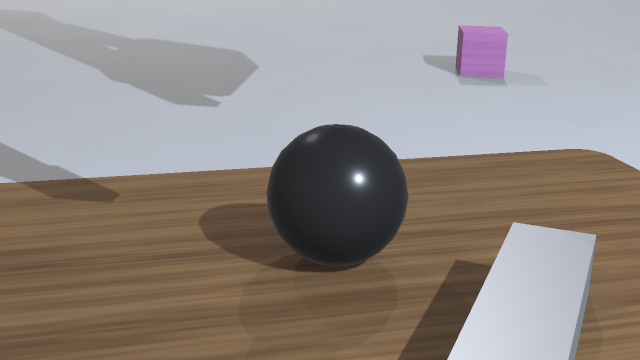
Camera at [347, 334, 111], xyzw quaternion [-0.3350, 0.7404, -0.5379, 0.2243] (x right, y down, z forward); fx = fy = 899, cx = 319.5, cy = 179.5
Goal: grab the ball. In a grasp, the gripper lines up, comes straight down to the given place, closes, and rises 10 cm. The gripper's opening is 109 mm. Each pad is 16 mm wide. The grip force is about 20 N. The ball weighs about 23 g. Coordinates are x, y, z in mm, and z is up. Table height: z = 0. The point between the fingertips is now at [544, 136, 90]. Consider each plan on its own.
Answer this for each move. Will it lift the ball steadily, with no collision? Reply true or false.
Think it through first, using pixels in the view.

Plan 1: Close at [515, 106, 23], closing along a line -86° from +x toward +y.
Open fingertips: [373, 205] and [564, 135]
Their height above the table: 23 mm
Way in: a finger hits the ball at [350, 148].
Answer: false

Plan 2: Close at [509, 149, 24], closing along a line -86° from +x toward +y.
Open fingertips: [265, 248] and [505, 159]
Their height above the table: 24 mm
Way in: clear.
The fingers overlap it by 14 mm from their tips.
They meet a corner or a slope.
That's too steep for friction to hold.
Answer: false
